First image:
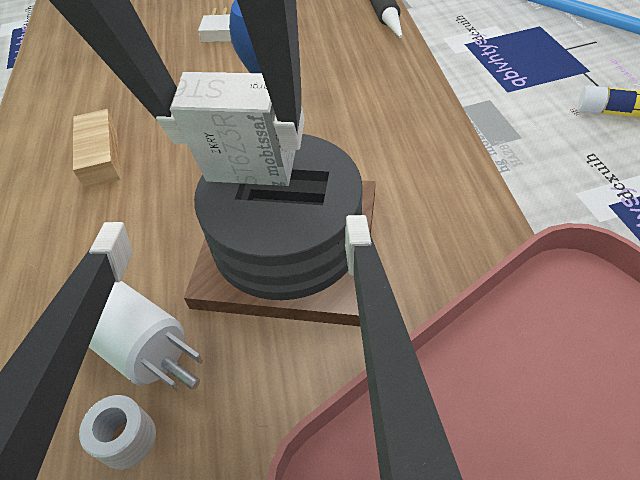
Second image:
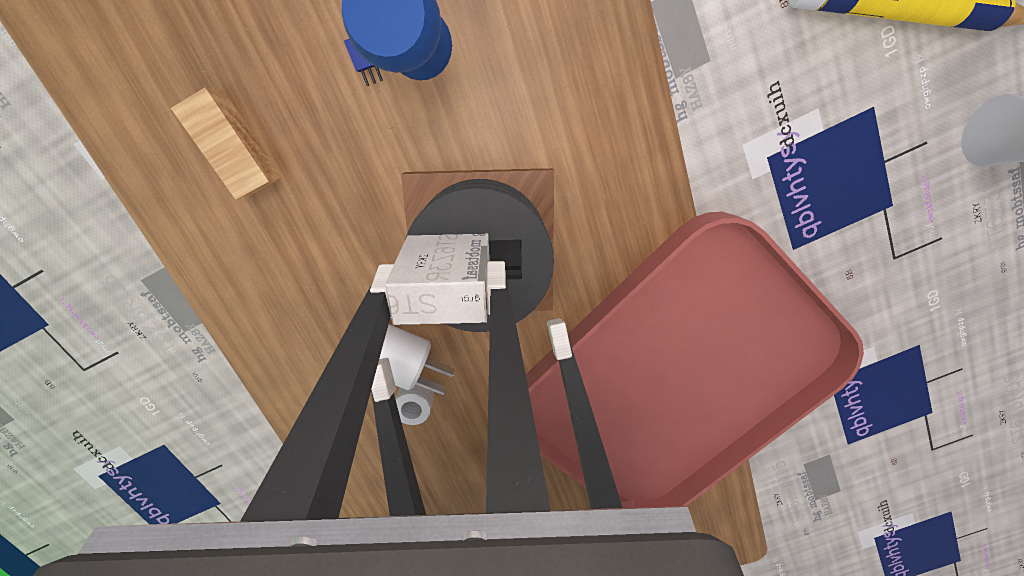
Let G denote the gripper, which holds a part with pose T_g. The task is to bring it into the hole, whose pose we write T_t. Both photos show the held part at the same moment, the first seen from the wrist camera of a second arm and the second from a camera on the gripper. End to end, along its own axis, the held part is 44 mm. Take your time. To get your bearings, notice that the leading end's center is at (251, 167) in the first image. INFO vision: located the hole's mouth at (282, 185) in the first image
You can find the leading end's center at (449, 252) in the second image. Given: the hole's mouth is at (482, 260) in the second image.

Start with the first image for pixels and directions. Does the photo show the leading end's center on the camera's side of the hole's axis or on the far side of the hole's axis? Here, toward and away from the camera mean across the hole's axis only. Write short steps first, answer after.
The first image: leading end at (251, 167), hole at (282, 185)
The second image: leading end at (449, 252), hole at (482, 260)
Let g be the gap along the axis, d the offset away from the first image's camera, and s the offset to the right in the first image
s ≈ -11.2 mm
In the first image it looks 9.5 mm out along the axis: 0.7 g + 0.71 d + 0.03 s = 9.5
In the second image it looks -1.8 mm out along the axis: 0.3 g - 0.83 d - 0.48 s = -1.8
Solving: g = 3.9 mm, d = 10.0 mm
So: far side
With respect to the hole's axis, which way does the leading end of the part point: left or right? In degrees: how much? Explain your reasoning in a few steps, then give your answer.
Leading end at (251, 167)
30 mm back along its center line: (233, 117)
If it were straight, that would be at (237, 108)
The difference has a component of 5.4 px left
At about 2.74 px/mm, that's 5.4 / 2.74 = 2.0 mm
Its tail end leans asin(2.0 / 30) = 4° that way, so its leading end points right
So: right, 4°
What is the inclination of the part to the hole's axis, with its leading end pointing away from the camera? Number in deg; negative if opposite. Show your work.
Leading end at (251, 167)
30 mm back along its center line: (233, 117)
If it were straight, that would be at (237, 108)
The difference has a component of 7.7 px towards the camera
At about 1.7 px/mm, that's 7.7 / 1.7 = 4.5 mm
Its tail end leans asin(4.5 / 30) = 9° that way, so its leading end points away from the camera
So: 9
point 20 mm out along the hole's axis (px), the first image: (276, 148)
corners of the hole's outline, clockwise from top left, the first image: (245, 166), (329, 171), (323, 205), (234, 199)
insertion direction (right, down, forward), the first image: [0.07, 0.60, 0.80]
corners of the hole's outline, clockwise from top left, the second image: (440, 241), (521, 239), (522, 279), (443, 281)
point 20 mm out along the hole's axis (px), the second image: (480, 275)
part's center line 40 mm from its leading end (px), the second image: (438, 299)
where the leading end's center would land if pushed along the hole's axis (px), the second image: (450, 249)
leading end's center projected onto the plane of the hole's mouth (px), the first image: (252, 173)
